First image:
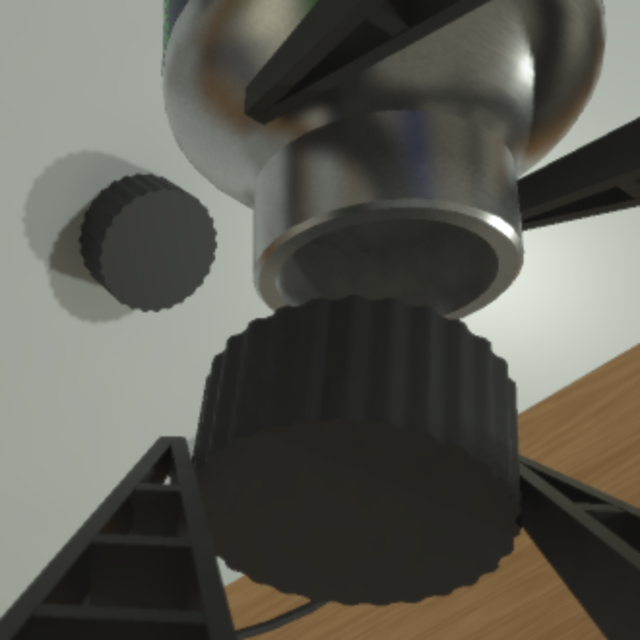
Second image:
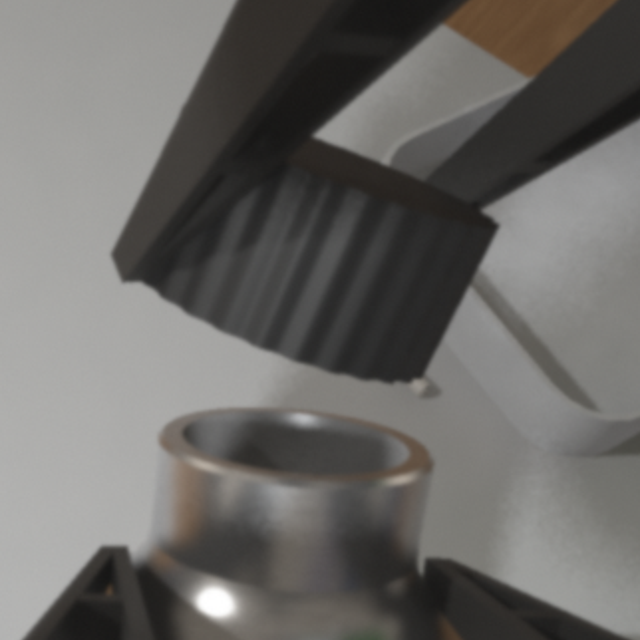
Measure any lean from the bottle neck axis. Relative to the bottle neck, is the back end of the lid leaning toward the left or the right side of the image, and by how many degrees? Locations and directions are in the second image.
Toward the right side, 16.9 degrees
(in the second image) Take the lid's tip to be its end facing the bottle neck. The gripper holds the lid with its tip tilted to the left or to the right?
The tip is tilted to the left.
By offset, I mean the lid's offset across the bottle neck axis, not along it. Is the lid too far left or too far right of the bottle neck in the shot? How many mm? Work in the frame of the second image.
Left, 4.5 mm
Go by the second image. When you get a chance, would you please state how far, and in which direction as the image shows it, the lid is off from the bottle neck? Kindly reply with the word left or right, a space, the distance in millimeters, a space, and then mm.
left 4.5 mm
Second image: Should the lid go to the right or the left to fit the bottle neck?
It should go to the right.
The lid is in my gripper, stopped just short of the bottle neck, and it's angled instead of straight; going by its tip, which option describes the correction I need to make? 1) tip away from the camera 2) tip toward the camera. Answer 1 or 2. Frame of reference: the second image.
2
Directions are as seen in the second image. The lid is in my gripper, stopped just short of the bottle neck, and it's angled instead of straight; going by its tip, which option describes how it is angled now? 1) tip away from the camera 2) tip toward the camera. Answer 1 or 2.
1
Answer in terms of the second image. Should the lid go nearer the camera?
Yes
